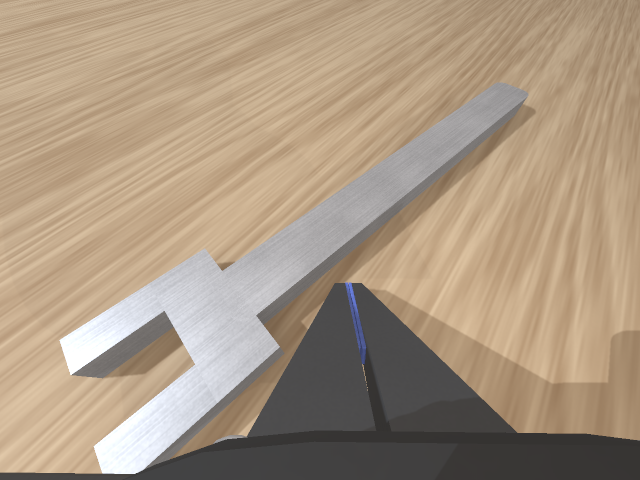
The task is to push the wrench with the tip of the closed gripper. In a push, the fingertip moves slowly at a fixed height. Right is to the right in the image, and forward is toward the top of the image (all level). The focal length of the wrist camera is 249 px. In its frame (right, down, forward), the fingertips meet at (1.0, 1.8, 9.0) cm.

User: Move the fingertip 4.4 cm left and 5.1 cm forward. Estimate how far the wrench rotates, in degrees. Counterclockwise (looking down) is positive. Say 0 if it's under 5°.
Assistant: -24
